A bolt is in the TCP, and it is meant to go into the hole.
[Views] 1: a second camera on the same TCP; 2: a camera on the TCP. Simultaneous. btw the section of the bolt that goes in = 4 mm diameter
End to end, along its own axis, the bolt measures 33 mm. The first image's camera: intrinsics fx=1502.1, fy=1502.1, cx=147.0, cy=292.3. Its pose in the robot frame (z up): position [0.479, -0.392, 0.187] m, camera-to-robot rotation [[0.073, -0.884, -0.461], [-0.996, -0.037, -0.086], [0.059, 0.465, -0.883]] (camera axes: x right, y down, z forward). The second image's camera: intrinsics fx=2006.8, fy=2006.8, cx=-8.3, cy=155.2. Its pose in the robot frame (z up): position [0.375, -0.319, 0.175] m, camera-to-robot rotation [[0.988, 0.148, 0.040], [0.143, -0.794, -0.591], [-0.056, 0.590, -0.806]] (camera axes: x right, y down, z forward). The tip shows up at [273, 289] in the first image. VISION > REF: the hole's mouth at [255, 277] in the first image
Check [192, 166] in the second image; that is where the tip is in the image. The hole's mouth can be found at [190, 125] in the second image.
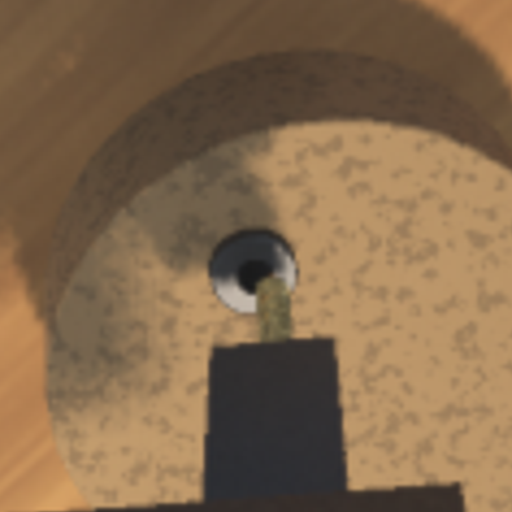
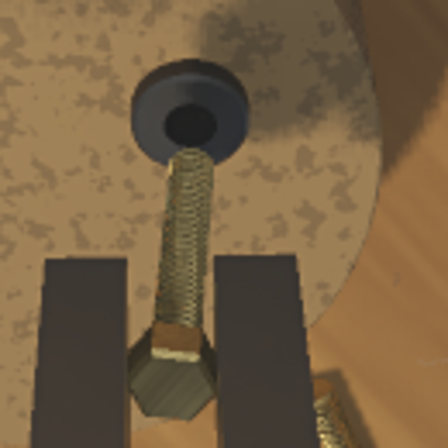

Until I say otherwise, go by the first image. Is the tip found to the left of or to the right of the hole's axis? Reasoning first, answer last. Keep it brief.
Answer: Tip at [273, 289], hole at [255, 277]
Gap along the axis ≈ 3.8 mm
Pushed straight in, it lands at [268, 274]
Its miss has a component of 13.9 px right
Scale that way ≈ 8.39 px/mm
Offset = 13.9 / 8.39 = 1.7 mm
Answer: Right
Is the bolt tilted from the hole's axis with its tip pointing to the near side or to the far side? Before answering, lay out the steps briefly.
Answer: If it were straight, the bolt would be seen about 29° from end-on
It's seen about 33° from end-on
Its tail end leans 33 - 29 = 4° to the far side, so its tip points to the near side
Answer: Near side
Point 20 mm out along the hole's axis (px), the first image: [277, 362]
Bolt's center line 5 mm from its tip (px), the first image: [274, 313]
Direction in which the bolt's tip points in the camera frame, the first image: [0.04, -0.54, 0.84]
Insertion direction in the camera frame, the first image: [-0.06, -0.47, 0.88]
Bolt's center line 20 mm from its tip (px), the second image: [180, 292]
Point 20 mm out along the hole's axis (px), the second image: [196, 268]
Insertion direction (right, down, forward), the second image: [0.06, -0.59, 0.81]
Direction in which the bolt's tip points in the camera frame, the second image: [0.13, -0.50, 0.86]
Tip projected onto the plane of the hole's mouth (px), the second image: [190, 141]
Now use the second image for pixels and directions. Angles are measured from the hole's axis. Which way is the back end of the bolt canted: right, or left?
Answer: It's canted left.
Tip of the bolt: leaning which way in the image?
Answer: Right
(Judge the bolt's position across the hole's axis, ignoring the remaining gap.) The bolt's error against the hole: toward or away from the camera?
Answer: Away
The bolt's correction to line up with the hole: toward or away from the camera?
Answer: Toward
